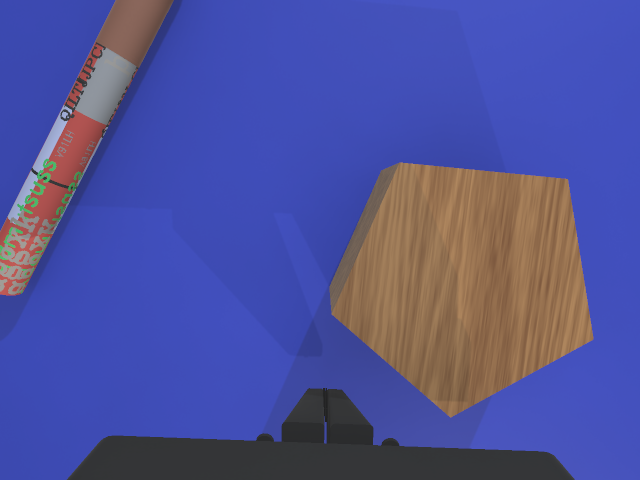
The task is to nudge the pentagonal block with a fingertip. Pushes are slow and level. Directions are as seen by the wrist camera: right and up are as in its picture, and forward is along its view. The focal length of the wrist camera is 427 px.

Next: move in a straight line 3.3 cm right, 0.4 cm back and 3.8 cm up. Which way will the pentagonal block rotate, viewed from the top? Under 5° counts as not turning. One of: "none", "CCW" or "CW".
none

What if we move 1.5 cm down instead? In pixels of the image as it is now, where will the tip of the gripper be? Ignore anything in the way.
(324, 432)
